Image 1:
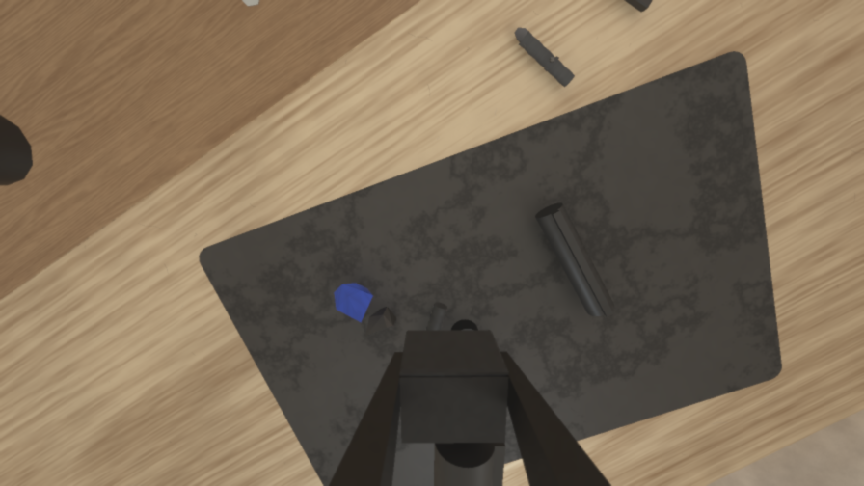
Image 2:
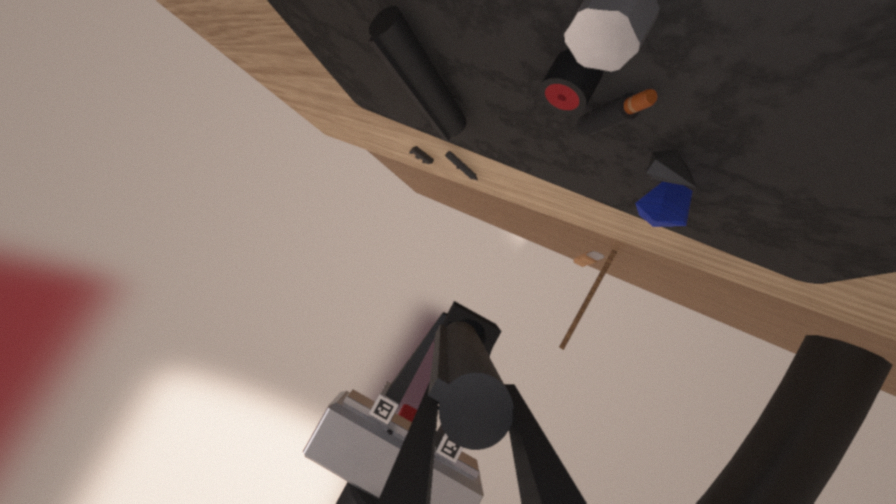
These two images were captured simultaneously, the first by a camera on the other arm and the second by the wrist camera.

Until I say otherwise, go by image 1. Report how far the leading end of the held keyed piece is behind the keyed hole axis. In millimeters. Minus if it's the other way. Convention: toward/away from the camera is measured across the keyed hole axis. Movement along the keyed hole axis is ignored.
-2.3

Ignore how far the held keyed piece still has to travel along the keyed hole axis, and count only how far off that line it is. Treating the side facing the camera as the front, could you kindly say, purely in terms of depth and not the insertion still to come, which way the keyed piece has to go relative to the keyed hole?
Toward the back

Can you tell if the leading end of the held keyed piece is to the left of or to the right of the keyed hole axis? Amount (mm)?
6.4 mm right

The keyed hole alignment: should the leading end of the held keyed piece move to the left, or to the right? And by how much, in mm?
6.4 mm left

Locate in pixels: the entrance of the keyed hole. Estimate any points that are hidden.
(450, 412)

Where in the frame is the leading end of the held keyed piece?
(464, 439)

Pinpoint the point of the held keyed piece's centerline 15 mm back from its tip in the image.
(463, 466)

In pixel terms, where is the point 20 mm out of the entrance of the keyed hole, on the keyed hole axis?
(450, 449)

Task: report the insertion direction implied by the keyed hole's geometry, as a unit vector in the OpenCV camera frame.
[0.00, -0.98, -0.20]

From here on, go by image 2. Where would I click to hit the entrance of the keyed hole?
(467, 337)

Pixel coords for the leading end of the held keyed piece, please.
(459, 340)

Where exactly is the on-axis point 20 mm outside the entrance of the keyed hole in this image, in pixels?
(469, 343)

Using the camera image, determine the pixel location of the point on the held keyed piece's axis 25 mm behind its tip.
(461, 348)

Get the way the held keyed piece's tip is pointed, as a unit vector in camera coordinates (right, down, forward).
[-0.01, 0.06, 1.00]

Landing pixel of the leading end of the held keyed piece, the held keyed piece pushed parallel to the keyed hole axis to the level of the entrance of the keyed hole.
(459, 336)

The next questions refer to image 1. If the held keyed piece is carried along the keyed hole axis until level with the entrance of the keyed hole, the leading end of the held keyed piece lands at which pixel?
(464, 417)

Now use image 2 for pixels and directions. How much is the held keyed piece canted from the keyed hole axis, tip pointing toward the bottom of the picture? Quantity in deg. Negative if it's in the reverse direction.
+1
